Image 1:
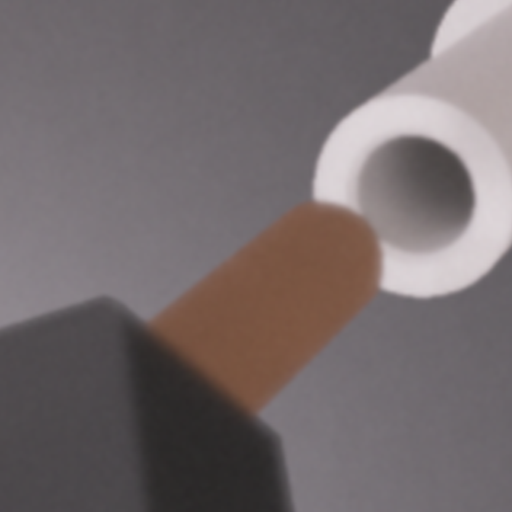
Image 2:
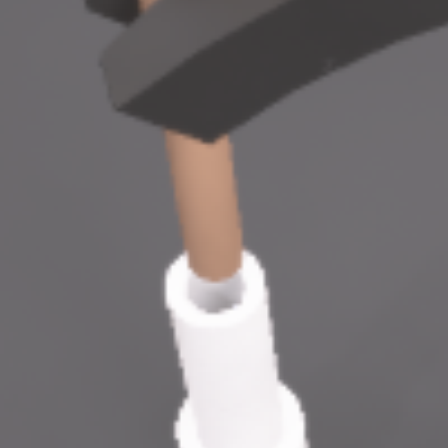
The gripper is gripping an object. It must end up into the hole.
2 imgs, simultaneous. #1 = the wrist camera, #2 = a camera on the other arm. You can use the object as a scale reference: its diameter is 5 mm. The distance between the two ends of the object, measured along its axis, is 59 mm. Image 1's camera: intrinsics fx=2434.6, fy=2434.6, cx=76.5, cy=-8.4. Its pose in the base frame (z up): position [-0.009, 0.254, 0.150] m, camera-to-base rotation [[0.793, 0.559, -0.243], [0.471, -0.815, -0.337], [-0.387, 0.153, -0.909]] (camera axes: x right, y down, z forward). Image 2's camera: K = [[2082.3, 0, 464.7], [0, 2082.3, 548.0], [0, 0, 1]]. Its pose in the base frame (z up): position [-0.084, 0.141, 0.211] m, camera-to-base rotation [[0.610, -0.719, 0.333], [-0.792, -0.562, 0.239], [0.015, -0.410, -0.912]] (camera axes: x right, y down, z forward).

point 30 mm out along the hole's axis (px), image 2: [178, 81]
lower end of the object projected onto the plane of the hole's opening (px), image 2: [223, 302]
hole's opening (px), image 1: [413, 196]
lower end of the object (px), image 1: [326, 259]
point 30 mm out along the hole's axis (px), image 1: [173, 407]
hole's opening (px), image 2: [215, 285]
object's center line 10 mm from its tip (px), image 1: [246, 329]
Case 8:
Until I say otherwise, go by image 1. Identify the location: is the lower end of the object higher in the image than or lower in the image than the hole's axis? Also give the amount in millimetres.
lower, 1.0 mm
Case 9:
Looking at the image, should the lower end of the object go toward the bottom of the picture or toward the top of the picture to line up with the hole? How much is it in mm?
up, 1.0 mm
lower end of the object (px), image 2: [215, 257]
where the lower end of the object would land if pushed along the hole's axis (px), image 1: [376, 215]
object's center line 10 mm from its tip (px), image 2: [205, 192]
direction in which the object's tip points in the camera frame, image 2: [-0.03, 0.40, 0.91]
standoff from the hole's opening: 7.6 mm
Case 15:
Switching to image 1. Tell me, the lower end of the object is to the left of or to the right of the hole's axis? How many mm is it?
left, 1.6 mm
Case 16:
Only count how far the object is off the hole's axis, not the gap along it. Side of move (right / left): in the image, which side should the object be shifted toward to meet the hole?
Right
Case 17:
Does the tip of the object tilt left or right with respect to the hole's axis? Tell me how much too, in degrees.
0°
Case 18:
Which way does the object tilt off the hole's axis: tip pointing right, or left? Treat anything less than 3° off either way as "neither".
neither
